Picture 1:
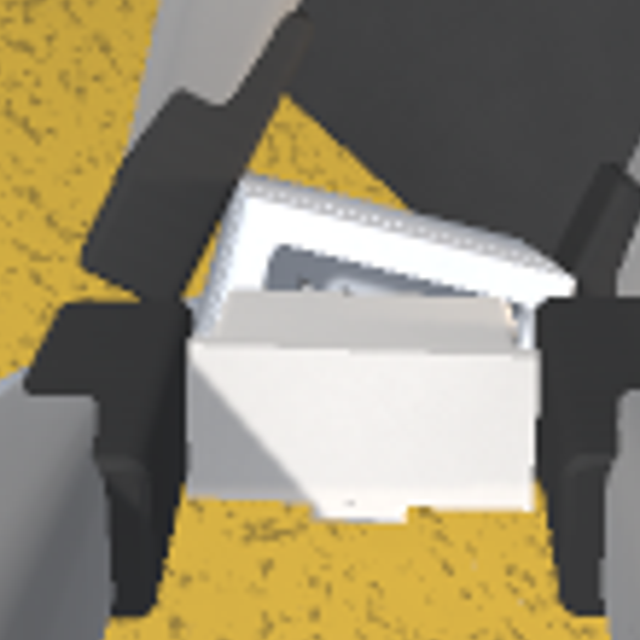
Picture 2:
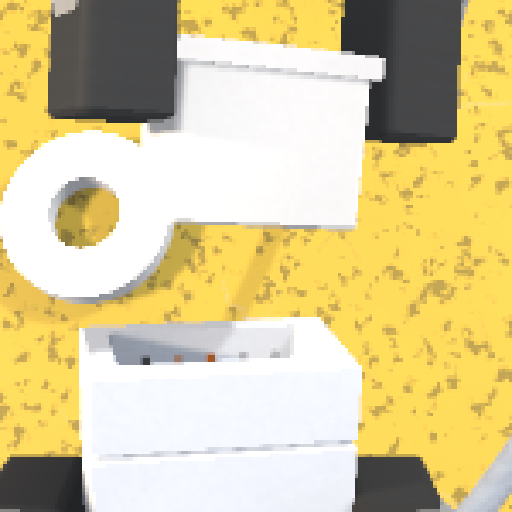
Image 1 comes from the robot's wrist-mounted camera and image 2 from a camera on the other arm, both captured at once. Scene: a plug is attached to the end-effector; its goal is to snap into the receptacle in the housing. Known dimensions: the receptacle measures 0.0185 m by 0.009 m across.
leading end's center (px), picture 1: x=365, y=357
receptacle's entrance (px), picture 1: x=387, y=337
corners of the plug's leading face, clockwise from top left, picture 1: x=224, y=286, x=511, y=297, x=504, y=426, x=222, y=416
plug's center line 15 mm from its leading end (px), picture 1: x=361, y=426
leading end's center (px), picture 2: x=246, y=221
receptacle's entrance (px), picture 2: x=214, y=344
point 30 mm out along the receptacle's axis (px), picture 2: x=219, y=5
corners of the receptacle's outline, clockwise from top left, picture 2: x=106, y=333, x=301, y=324, x=327, y=355, x=116, y=366
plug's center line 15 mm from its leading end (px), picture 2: x=261, y=50
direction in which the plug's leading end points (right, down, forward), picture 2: [-0.09, 0.97, 0.23]
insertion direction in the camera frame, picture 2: [-0.02, 0.94, 0.35]
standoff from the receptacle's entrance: 11 mm
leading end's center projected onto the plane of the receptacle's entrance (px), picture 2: x=243, y=342
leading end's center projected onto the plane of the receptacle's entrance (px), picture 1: x=349, y=328
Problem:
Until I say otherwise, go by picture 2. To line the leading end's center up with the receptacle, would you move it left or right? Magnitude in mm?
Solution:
left, 3 mm
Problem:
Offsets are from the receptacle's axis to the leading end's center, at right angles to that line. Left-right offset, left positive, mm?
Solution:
-3 mm
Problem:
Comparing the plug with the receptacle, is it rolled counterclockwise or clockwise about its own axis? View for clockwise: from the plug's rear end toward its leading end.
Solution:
counterclockwise
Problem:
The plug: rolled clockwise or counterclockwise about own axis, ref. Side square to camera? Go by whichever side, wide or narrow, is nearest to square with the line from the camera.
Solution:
counterclockwise
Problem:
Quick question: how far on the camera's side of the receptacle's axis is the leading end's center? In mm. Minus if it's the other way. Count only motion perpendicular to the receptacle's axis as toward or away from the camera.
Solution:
-1
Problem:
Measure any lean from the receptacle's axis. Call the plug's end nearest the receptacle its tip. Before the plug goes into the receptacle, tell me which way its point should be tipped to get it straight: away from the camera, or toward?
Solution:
Away
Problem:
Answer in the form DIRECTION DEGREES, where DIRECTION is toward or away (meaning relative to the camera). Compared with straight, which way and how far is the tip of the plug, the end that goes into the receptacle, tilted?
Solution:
toward 7
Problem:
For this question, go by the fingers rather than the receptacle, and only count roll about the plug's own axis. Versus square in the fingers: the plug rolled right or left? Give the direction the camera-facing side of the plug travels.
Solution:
left
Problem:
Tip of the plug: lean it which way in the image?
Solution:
Right
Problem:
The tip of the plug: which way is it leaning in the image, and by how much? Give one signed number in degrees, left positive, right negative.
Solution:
4°
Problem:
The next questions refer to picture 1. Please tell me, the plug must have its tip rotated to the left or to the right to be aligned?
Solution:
To the left.
